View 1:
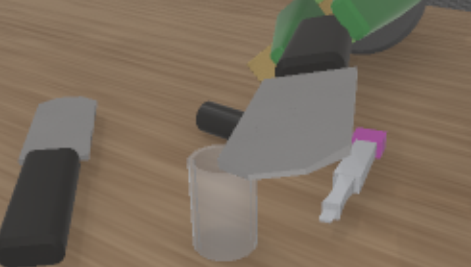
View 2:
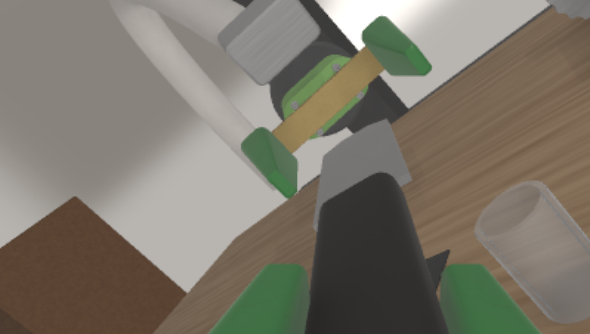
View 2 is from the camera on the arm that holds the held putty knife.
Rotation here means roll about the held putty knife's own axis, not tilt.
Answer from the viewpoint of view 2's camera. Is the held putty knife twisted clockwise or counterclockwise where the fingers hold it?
counterclockwise
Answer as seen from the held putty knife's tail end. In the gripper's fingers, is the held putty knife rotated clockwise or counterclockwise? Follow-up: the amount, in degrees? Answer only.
30° counterclockwise
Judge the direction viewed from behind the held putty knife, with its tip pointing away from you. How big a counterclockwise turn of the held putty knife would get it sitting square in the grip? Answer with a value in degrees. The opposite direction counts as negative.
-30
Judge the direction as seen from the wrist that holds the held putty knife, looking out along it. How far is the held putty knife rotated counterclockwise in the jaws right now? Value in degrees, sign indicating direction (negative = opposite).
30
